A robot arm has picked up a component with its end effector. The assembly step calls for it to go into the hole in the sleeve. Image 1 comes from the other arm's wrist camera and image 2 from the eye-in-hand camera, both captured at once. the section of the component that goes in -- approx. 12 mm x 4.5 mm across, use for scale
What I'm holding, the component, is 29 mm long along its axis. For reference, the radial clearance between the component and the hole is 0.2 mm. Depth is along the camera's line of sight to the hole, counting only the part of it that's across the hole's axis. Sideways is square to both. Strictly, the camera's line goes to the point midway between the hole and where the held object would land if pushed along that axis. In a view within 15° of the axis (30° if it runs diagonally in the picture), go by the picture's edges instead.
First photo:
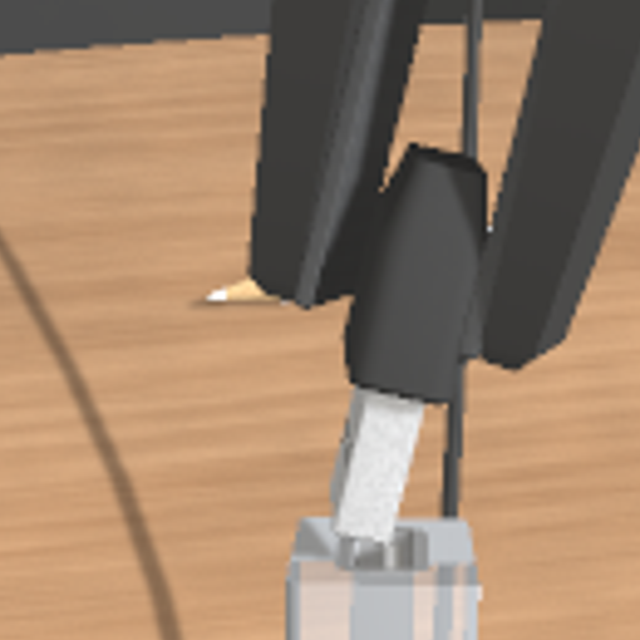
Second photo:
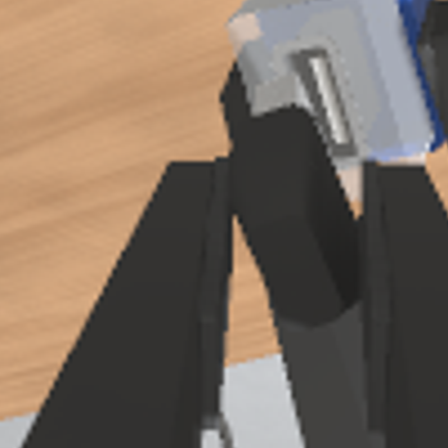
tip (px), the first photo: (358, 515)
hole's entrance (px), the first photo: (383, 549)
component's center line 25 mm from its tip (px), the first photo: (434, 211)
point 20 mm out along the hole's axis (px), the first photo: (387, 300)
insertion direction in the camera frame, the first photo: [-0.01, 0.98, 0.18]
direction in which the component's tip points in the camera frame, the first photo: [-0.23, 0.93, 0.27]
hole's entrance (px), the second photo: (320, 105)
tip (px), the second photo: (297, 128)
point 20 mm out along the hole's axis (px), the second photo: (269, 188)
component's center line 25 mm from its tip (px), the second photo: (295, 250)
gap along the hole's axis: 3.0 mm
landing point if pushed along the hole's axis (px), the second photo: (304, 117)
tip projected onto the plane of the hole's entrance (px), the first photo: (357, 551)
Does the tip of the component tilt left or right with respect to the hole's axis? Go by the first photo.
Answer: left
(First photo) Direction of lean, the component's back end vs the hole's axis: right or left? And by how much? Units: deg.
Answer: right, 12.7°
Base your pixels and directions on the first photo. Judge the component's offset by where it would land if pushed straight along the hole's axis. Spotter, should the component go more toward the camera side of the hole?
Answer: No
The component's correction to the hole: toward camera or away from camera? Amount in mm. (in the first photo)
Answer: Away from camera, 0.9 mm.
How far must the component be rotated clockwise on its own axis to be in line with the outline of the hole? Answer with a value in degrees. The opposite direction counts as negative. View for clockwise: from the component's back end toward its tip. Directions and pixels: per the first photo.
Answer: 3.6
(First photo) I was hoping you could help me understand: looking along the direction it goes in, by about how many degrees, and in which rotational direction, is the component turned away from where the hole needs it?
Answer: 3.6° counterclockwise
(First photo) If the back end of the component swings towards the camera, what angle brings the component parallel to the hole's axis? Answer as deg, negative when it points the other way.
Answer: -5.5
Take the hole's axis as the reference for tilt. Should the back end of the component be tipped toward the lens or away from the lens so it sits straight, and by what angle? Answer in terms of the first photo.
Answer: Away from the lens, 5.5°
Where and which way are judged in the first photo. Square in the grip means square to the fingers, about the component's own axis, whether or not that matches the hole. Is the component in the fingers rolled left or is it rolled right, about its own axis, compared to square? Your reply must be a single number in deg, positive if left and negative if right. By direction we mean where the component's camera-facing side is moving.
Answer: -21.2
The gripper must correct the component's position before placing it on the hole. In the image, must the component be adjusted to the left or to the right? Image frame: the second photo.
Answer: To the right
